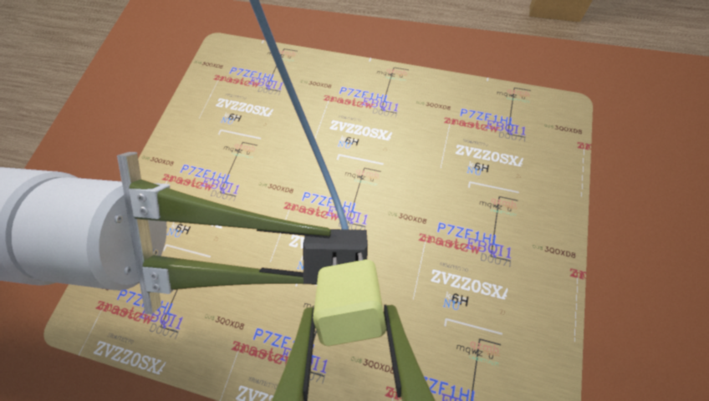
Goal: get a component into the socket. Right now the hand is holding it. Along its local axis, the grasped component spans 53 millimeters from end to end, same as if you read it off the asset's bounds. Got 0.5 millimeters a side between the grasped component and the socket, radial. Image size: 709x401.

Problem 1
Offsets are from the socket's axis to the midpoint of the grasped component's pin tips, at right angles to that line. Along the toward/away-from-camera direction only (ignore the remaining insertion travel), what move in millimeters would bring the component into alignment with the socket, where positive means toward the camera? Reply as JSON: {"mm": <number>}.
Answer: {"mm": -7}

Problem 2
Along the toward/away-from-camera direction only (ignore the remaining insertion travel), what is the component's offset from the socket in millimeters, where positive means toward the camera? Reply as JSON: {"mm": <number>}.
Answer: {"mm": 7}

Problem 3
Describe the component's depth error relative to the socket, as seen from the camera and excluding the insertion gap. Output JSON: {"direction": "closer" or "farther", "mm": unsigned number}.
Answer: {"direction": "closer", "mm": 7}

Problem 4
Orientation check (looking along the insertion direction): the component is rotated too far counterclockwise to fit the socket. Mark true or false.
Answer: True

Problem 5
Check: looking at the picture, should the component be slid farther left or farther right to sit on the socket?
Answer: Farther left

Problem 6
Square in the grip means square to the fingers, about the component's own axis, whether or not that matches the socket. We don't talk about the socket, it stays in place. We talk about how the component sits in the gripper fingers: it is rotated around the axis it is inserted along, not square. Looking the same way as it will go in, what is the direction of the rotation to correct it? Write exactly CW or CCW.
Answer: CW

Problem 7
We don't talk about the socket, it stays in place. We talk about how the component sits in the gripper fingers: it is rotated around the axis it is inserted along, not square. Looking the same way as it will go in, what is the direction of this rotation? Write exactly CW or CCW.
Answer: CCW
